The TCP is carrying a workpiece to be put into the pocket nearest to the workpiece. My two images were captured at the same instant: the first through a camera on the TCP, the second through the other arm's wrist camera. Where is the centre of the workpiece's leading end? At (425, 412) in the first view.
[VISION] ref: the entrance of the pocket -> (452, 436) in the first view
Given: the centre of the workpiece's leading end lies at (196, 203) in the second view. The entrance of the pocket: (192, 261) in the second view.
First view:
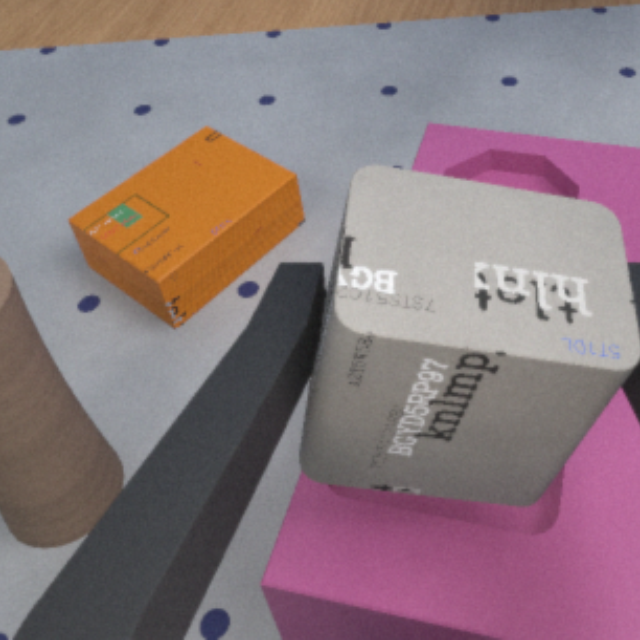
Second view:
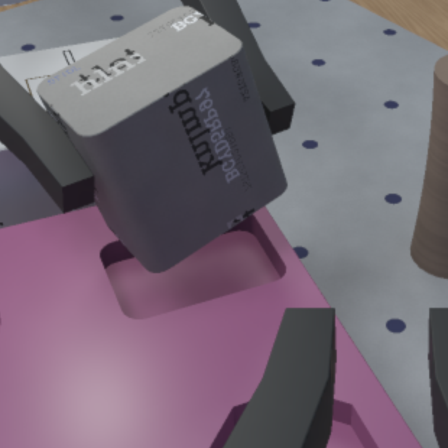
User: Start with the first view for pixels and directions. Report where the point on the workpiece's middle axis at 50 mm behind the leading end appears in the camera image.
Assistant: (481, 281)
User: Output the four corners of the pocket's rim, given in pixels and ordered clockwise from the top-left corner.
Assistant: (366, 351), (573, 386), (555, 540), (318, 492)
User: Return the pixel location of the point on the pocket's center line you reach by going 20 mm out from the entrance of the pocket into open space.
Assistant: (450, 390)
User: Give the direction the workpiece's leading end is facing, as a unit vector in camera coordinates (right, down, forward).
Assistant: [-0.22, 0.69, 0.69]
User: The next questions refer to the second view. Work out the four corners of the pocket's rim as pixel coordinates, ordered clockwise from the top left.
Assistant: (95, 246), (249, 206), (292, 276), (127, 324)
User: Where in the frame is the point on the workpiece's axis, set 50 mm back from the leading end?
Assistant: (146, 84)
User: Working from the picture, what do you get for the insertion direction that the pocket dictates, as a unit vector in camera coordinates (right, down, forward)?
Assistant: [-0.05, 0.79, 0.61]
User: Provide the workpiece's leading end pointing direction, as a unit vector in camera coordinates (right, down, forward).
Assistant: [0.18, 0.71, 0.68]
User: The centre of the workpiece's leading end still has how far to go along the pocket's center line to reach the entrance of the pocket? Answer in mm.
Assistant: 18.9 mm
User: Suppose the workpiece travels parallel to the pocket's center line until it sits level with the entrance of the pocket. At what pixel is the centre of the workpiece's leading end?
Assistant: (199, 246)
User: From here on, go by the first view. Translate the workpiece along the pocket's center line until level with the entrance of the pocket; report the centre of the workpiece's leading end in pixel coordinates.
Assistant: (428, 455)
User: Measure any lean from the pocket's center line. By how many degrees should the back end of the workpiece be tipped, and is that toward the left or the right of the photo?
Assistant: 14°, toward the left.
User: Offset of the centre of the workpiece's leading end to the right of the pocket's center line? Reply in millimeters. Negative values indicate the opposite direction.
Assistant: -5.9
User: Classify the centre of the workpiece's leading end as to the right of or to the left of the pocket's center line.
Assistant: Left
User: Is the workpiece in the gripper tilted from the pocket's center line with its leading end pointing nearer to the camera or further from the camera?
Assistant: Further
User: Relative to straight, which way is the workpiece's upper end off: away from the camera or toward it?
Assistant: Its upper end is off toward the camera.
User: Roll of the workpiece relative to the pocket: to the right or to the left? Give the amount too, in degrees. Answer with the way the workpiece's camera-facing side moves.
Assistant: Right, 12°
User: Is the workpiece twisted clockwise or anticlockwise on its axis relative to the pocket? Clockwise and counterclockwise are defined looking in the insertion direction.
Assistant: Anticlockwise
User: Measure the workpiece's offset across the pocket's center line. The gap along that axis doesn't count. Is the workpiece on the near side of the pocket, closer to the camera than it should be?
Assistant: Yes
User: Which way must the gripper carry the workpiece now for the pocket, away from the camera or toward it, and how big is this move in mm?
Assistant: Away from the camera, 4.6 mm.
